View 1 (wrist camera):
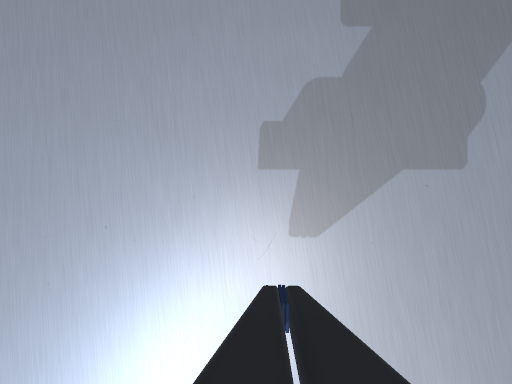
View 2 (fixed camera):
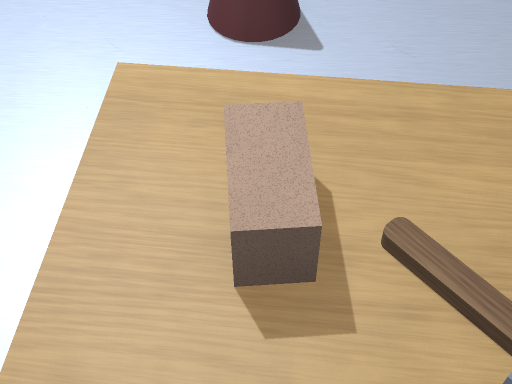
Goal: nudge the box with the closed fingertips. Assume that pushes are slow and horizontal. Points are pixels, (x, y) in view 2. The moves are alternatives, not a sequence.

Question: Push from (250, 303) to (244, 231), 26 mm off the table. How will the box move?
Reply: It slides, and turns clockwise by about 20° (seen from above).

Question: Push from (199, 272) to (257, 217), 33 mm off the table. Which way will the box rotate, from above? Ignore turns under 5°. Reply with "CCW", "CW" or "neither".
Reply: CCW

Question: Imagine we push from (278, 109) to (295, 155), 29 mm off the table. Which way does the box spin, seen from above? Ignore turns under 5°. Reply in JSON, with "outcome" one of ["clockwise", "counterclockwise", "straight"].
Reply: {"outcome": "clockwise"}
